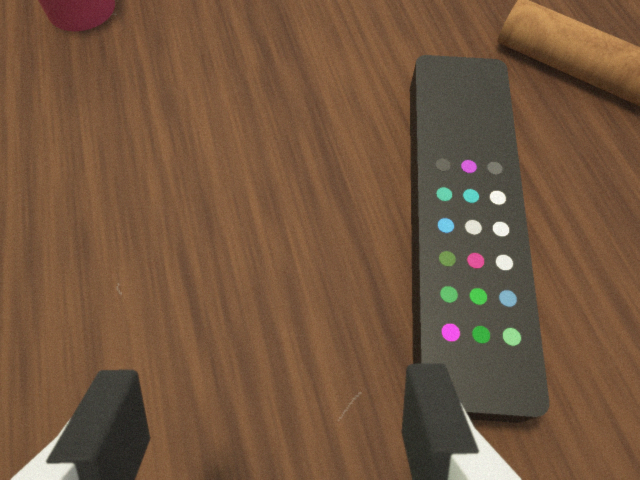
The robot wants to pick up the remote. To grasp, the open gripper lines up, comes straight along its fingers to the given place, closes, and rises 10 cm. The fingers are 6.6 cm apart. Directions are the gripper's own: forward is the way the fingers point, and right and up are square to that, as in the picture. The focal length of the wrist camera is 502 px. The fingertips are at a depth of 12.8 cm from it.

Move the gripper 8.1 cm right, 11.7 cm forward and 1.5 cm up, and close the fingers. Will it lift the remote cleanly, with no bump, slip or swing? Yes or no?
Yes
